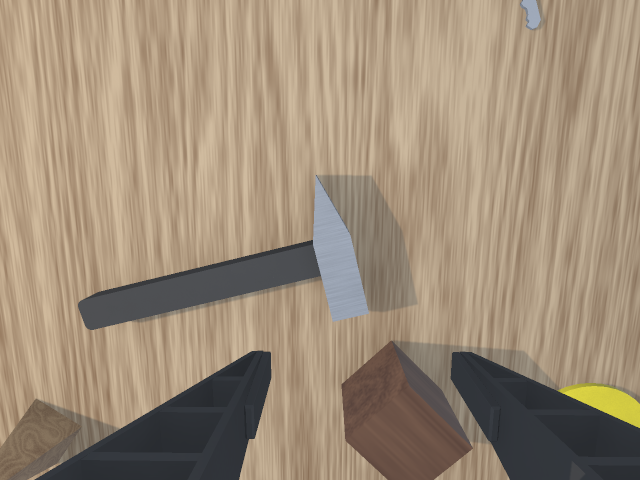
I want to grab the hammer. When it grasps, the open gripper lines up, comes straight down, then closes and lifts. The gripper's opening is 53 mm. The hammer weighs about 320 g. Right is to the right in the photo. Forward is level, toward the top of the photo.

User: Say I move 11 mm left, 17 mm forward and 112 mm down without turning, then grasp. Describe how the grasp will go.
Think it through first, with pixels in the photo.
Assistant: Open fingertips: [279, 240] and [369, 240]
Their height above the table: 26 mm
Way in: clear.
Between the pads: nothing. They close 3 mm short of it.
Answer: The fingers miss it, and close on air.
